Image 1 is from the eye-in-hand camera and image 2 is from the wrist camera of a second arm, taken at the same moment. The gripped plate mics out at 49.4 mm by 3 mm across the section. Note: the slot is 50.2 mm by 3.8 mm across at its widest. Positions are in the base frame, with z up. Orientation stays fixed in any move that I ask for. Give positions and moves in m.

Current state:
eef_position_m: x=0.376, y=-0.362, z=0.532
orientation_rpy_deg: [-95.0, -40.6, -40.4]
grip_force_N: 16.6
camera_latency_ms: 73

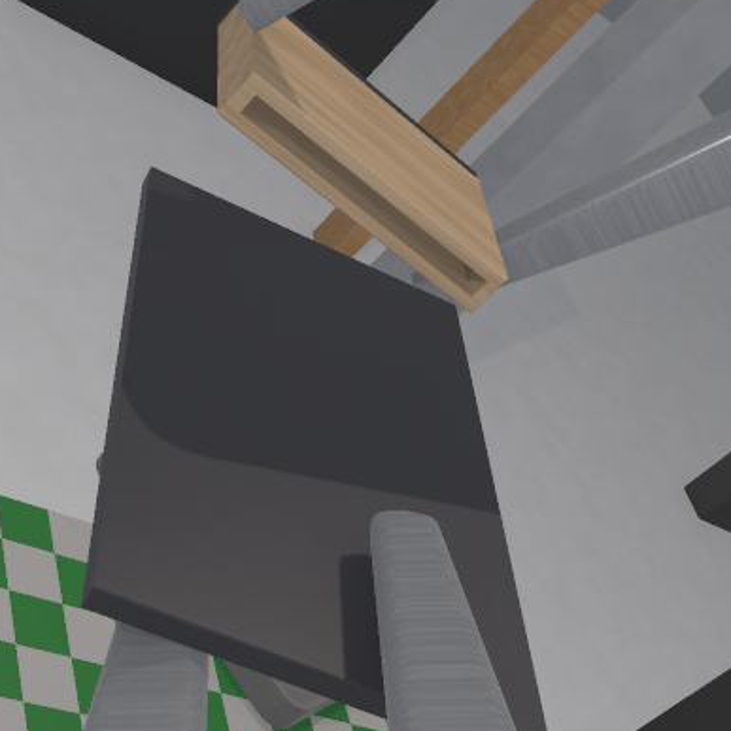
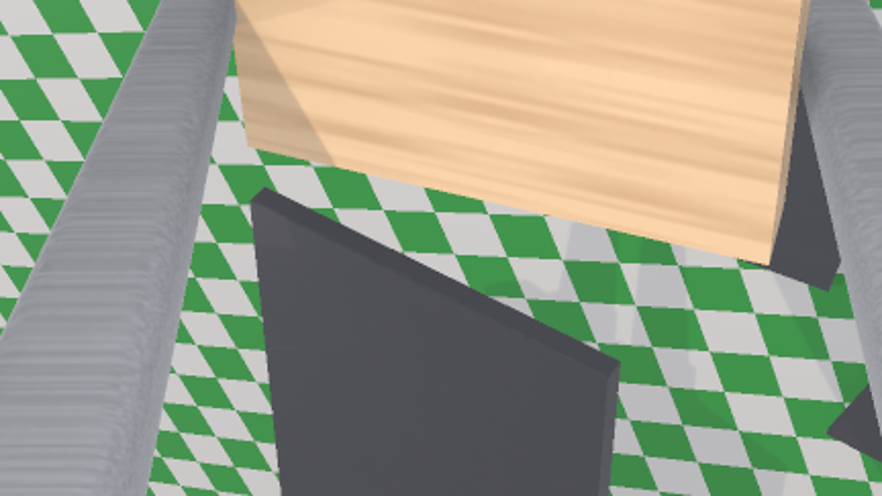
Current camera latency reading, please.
73 ms
